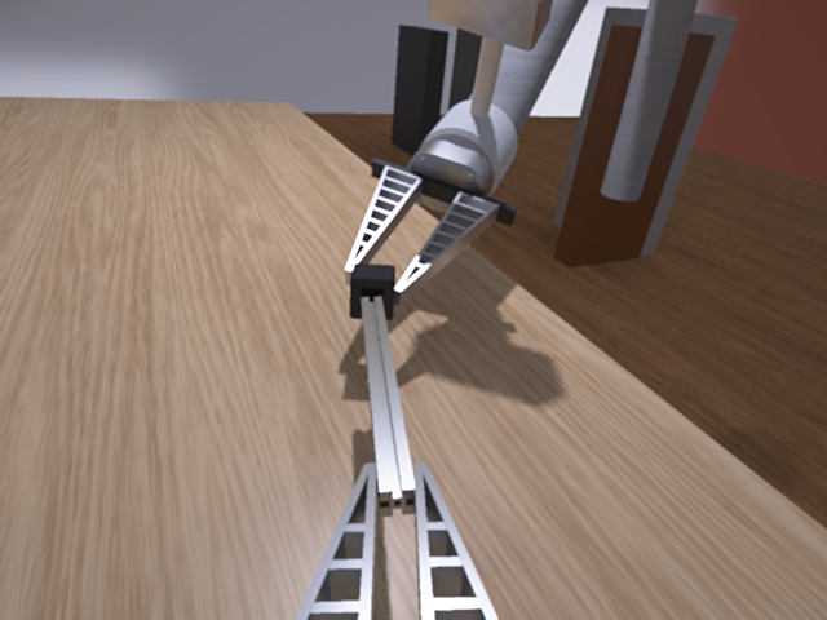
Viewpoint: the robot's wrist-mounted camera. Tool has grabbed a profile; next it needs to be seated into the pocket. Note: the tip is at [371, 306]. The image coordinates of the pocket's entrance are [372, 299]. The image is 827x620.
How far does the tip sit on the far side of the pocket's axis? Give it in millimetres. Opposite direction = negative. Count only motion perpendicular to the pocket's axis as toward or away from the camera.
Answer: -6.1
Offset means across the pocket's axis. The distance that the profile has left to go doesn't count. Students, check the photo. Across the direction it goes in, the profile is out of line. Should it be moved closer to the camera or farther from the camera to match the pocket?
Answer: Farther
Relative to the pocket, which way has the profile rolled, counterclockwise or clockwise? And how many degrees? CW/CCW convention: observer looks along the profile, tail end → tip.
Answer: counterclockwise, 3.7 degrees
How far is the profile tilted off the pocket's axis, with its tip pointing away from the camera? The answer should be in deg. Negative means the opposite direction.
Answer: -2.9
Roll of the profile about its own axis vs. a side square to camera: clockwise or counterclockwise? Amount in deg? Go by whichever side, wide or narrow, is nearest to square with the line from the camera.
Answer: clockwise, 5.4 degrees
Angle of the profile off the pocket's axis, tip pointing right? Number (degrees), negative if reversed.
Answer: -6.0
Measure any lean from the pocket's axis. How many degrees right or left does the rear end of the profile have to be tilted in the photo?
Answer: 6.0° left.
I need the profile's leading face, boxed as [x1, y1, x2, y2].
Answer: [361, 296, 381, 315]
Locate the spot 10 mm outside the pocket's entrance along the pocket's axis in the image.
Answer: [371, 307]
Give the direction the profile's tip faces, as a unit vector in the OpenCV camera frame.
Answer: [-0.14, -0.46, 0.88]
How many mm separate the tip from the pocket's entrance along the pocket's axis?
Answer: 22.6 mm
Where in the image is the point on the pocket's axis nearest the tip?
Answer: [370, 317]
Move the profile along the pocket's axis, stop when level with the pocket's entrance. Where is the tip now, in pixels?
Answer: [373, 289]
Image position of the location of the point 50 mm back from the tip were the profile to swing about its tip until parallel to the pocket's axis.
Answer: [366, 355]
